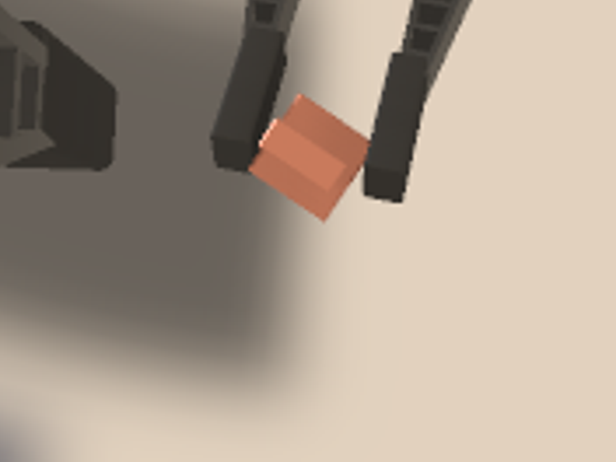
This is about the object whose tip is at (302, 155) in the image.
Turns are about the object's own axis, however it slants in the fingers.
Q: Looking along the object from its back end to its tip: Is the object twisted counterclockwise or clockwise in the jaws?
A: counterclockwise
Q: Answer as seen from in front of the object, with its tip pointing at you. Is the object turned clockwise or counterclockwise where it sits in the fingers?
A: clockwise
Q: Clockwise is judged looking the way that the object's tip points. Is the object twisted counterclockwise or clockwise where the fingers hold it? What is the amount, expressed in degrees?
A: 23 deg counterclockwise
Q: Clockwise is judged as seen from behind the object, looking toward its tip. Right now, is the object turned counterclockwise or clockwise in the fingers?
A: counterclockwise
